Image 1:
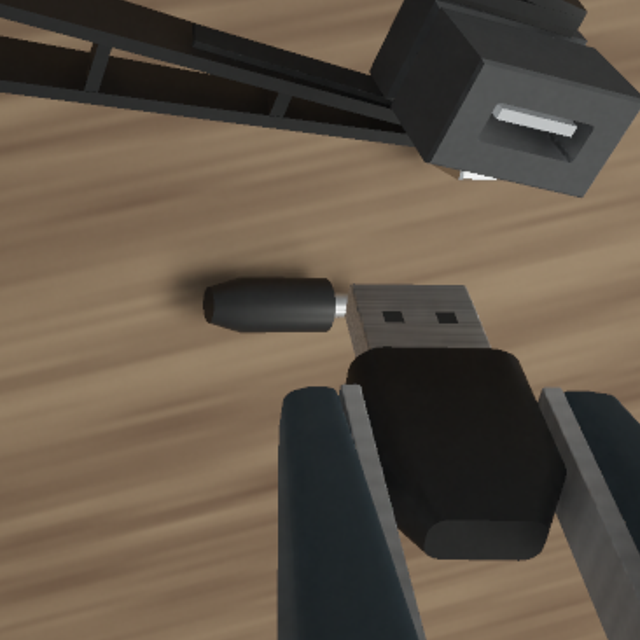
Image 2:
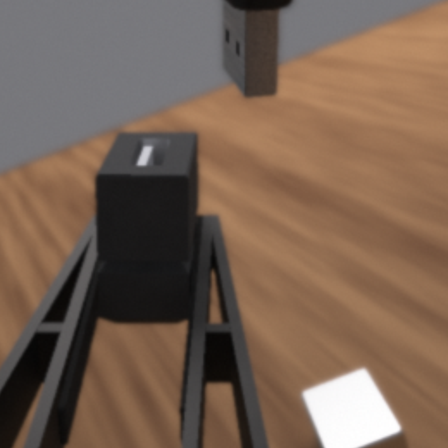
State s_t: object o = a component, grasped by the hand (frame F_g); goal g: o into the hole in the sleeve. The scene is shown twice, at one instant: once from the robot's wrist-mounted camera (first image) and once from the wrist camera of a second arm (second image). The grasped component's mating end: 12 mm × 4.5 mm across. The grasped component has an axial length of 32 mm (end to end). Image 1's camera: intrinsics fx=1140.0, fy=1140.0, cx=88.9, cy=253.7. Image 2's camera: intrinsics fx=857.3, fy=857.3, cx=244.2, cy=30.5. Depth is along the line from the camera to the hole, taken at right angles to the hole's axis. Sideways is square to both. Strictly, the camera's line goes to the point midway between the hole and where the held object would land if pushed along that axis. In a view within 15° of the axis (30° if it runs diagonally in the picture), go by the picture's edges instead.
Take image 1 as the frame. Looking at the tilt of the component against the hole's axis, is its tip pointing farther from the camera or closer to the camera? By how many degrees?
Farther, 5°

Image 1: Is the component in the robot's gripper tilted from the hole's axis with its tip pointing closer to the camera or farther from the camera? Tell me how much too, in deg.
Farther, 5°

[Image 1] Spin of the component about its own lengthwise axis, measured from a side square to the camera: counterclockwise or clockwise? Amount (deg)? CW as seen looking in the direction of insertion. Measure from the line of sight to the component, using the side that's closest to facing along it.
Clockwise, 23°

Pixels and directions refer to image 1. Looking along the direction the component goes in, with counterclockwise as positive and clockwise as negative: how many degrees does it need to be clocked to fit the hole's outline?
-17°

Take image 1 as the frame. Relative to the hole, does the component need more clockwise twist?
Yes.

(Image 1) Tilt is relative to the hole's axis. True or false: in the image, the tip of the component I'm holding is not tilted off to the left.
True
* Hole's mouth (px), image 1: (536, 133)
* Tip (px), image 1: (404, 300)
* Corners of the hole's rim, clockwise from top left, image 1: (498, 102), (595, 126), (572, 163), (476, 140)
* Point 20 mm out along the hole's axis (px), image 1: (620, 239)
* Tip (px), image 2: (248, 81)
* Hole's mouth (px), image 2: (150, 151)
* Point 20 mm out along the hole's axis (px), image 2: (147, 23)
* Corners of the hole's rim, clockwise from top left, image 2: (139, 138), (170, 138), (162, 165), (128, 165)
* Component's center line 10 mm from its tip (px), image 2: (249, 9)
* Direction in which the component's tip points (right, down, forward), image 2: [-0.01, 0.95, 0.30]
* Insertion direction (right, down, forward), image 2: [0.00, 0.98, 0.19]
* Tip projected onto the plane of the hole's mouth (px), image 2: (248, 185)
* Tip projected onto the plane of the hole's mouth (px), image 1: (364, 219)
